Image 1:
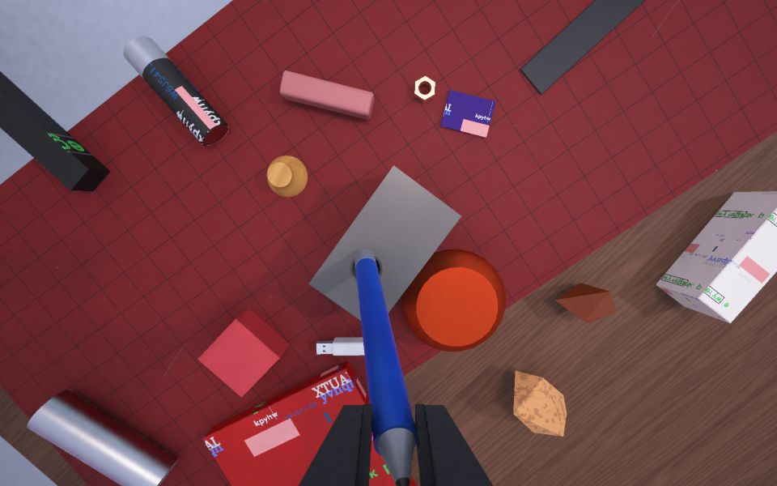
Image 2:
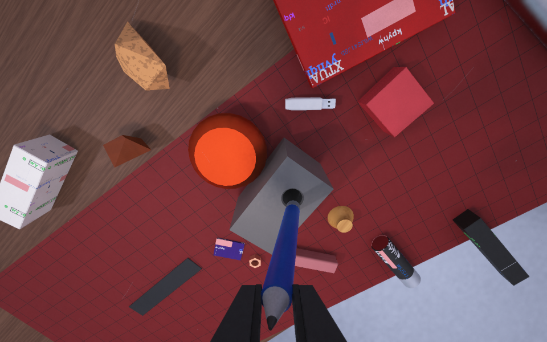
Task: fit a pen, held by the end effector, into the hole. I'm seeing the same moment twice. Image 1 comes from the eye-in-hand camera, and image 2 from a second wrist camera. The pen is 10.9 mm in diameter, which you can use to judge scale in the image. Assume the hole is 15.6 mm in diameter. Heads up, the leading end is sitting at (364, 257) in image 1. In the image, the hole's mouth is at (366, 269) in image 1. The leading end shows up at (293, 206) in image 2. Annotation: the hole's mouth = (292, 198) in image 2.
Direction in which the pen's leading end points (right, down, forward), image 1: [-0.13, -0.36, 0.92]
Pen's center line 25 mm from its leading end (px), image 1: (368, 278)
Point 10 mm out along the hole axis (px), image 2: (293, 204)
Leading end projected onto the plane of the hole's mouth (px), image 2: (293, 205)
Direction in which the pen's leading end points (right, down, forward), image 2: [0.13, -0.14, 0.98]
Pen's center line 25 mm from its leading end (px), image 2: (291, 216)

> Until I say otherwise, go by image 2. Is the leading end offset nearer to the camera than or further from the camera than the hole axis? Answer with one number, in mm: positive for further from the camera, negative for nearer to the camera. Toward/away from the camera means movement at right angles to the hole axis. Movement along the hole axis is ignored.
+6.8
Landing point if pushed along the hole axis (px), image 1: (364, 257)

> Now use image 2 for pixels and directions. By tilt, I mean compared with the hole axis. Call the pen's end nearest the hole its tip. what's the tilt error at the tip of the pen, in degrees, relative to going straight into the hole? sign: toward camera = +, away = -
-15°

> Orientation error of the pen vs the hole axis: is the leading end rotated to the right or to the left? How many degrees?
Right, 5 degrees

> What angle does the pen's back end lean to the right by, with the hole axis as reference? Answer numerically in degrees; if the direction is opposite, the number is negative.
-5
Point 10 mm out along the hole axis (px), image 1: (364, 273)
